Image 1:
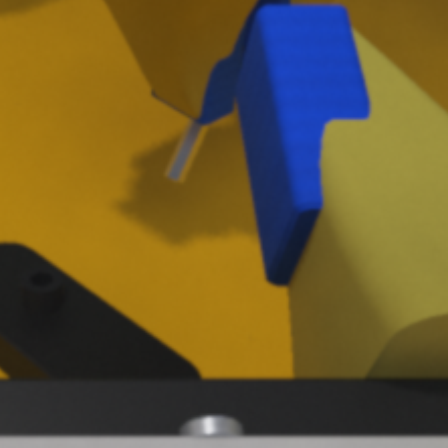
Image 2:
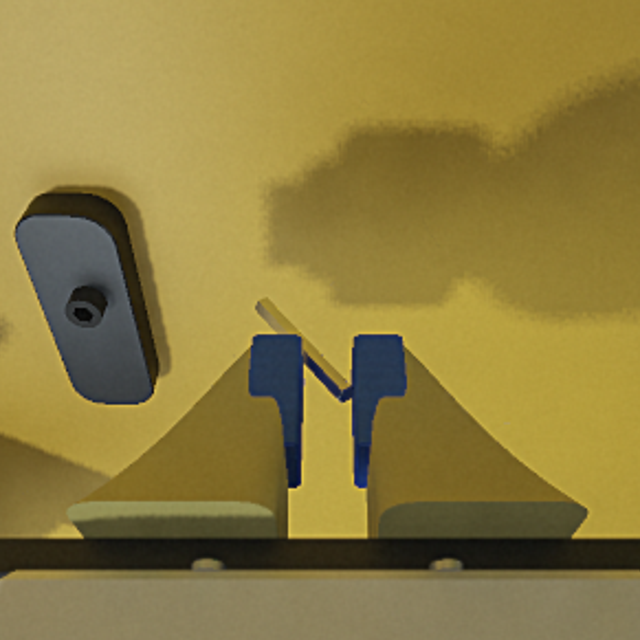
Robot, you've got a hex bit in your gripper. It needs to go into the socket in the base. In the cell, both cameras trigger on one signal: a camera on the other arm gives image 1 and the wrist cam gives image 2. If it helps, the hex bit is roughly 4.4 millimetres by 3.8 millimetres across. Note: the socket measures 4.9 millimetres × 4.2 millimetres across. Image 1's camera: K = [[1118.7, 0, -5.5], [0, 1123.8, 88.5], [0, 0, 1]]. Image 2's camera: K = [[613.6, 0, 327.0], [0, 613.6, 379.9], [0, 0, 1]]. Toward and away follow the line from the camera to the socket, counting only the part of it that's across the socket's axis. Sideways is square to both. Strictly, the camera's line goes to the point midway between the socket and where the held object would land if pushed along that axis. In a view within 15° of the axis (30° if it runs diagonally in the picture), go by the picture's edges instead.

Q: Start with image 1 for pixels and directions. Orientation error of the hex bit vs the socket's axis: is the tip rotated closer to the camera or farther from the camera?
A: closer
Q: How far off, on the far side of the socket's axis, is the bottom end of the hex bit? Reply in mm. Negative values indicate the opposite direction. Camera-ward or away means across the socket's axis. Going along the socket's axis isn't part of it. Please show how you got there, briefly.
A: Image 1: tip at (173, 179), socket at (41, 279)
Image 2: tip at (262, 304), socket at (83, 314)
Let g be the gap along the axis, d the offset away from image 1's camera, and s the offset to the right in image 1
s ≈ 27.0 mm
In image 1 it looks 20.3 mm out along the axis: 0.8 g + 0.6 d - 0.05 s = 20.3
In image 2 it looks -16.9 mm out along the axis: 0.7 g - 0.69 d + 0.15 s = -16.9
Solving: g = 2.4 mm, d = 32.8 mm
So: 32.8
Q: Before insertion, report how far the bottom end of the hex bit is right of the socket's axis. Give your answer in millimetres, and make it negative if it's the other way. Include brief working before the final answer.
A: Tip at (173, 179), socket at (41, 279)
Gap along the axis ≈ 2.5 mm
Pushed straight in, it lands at (172, 189)
Its miss has a component of 131.4 px right
Scale that way ≈ 4.87 px/mm
Offset = 131.4 / 4.87 = 27.0 mm
So: 27.0
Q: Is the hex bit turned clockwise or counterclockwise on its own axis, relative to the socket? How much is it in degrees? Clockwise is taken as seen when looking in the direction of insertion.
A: Unclear from this view: somewhere between 16 deg clockwise and 18 deg counterclockwise. I'd look again from closer, or from another side.
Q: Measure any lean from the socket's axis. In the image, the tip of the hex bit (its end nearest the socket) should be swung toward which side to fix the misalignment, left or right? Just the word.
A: right
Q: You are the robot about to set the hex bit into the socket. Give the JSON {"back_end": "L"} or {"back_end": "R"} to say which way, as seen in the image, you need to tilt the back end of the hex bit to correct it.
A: {"back_end": "L"}
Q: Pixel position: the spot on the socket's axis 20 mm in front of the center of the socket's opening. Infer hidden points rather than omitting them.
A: (38, 192)
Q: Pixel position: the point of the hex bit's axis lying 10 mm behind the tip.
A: (192, 137)
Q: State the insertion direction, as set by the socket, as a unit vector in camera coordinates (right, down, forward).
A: [0.05, 0.89, 0.46]
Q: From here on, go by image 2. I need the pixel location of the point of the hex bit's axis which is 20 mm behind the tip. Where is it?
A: (311, 357)
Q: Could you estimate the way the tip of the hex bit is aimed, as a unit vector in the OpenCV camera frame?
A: [-0.56, -0.61, 0.56]
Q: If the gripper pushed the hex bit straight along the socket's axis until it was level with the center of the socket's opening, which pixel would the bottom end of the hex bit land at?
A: (263, 297)
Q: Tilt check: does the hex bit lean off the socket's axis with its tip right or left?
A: left
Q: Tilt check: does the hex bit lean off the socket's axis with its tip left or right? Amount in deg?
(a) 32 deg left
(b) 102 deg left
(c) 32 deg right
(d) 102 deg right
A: a
